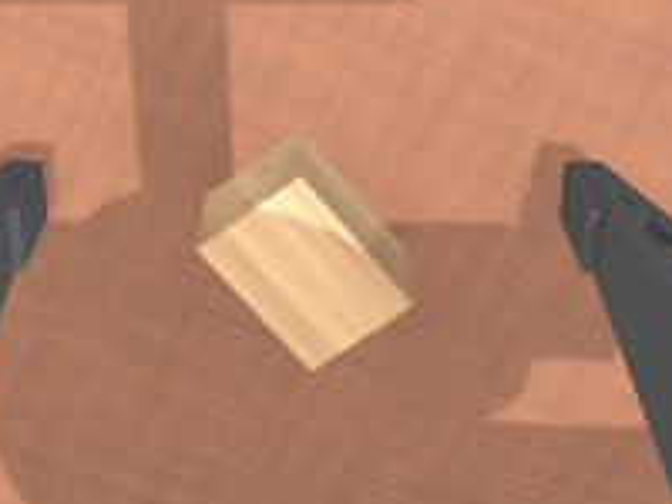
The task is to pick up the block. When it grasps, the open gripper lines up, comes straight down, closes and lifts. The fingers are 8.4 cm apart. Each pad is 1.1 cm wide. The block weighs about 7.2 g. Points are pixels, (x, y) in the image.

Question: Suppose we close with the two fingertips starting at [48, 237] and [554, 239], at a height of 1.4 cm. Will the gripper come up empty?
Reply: No
